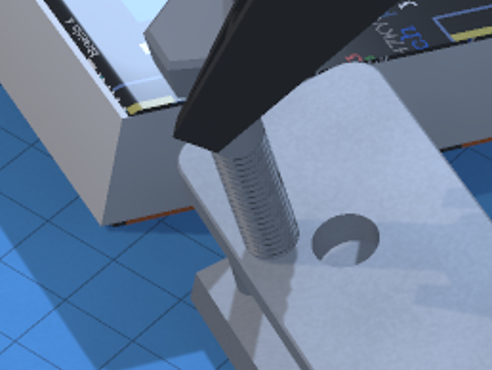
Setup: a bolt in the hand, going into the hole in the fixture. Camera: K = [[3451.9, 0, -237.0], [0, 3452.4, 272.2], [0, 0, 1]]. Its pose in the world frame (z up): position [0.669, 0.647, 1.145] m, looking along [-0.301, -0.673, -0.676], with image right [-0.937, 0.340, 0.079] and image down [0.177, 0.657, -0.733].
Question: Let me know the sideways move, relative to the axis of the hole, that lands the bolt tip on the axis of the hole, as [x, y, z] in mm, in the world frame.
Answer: [-7.8, 5.6, 3.2]
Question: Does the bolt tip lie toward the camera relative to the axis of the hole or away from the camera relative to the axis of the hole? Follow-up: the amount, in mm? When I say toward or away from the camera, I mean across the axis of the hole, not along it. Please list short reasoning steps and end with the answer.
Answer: Leading end at (271, 237), hole at (345, 240)
Gap along the axis ≈ 0.9 mm
Pushed straight in, it lands at (273, 241)
Its miss has a component of 18.3 px away from the camera
Scale that way ≈ 5.59 px/mm
Offset = 18.3 / 5.59 = 3.3 mm
So: 3.3 mm away
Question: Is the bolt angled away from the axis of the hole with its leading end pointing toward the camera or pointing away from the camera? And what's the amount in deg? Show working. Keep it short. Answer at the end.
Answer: If it were straight, the bolt would be seen about 40° from end-on
It's seen about 36° from end-on
Its rear end leans 40 - 36 = 4° toward the camera, so its leading end points away from the camera
So: 4° away
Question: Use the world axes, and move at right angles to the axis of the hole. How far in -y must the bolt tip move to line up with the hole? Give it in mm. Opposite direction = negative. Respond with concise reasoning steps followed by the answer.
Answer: Move right ≈ 9.5 mm, along [-0.89, 0.25, 0.37]
Move away from the camera ≈ -3.3 mm, along [-0.24, -0.97, 0.10]
y: 9.5 × 0.25 + -3.3 × -0.97 = 5.6 mm
So: -5.6
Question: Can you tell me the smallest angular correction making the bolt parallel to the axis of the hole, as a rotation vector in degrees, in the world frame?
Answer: [3, -3, -1]
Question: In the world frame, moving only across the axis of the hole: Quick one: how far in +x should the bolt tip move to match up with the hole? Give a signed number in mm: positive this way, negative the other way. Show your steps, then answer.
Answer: Move right ≈ 9.5 mm, along [-0.89, 0.25, 0.37]
Move away from the camera ≈ -3.3 mm, along [-0.24, -0.97, 0.10]
x: 9.5 × -0.89 + -3.3 × -0.24 = -7.7 mm
So: -7.7
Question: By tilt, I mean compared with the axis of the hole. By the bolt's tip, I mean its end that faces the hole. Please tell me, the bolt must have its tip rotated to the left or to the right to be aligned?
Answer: To the left.
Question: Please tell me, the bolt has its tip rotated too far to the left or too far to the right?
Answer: Too far to the right.
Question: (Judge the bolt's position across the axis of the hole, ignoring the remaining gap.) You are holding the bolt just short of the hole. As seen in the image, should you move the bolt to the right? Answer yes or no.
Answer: Yes
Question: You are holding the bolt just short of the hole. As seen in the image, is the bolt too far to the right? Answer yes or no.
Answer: No
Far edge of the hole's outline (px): (338, 215)
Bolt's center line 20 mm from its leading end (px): (242, 154)
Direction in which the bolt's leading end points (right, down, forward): [0.31, 0.54, 0.78]
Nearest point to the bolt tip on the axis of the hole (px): (344, 236)
